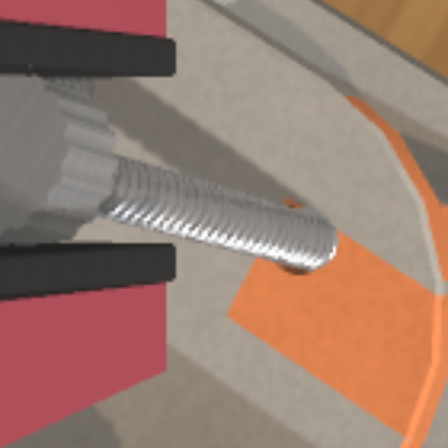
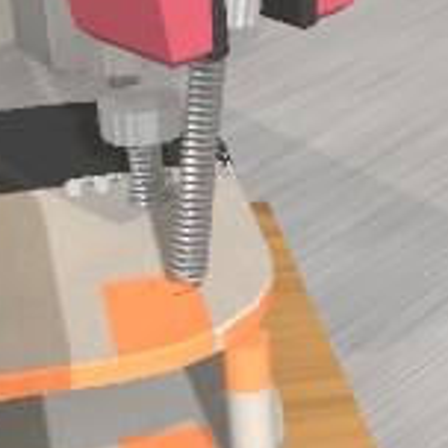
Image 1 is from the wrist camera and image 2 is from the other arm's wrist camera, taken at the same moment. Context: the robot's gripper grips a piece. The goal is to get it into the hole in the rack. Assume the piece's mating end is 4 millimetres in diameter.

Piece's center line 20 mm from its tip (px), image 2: [204, 93]
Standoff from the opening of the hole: 1.8 mm
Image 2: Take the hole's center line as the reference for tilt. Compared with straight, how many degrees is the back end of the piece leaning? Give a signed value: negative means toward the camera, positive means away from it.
+6°
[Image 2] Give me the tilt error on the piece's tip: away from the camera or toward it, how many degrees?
Toward the camera, 6°
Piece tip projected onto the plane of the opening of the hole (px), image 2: [189, 291]
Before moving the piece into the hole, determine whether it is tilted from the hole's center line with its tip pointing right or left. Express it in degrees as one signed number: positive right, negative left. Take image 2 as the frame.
-10
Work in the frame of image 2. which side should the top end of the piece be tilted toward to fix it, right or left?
left
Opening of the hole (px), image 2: [176, 283]
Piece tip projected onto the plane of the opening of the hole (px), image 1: [329, 242]
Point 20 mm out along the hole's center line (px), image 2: [159, 110]
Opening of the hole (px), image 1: [298, 239]
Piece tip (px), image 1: [315, 243]
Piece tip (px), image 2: [188, 275]
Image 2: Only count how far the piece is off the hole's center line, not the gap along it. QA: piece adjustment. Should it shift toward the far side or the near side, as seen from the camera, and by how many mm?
Far side, 2.2 mm
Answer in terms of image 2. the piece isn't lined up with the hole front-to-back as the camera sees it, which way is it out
forward, toward the camera
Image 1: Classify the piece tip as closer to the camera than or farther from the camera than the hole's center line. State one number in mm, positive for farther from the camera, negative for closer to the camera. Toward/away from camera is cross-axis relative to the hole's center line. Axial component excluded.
-2.5
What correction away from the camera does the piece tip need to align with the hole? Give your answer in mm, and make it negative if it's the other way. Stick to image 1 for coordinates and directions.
2.5
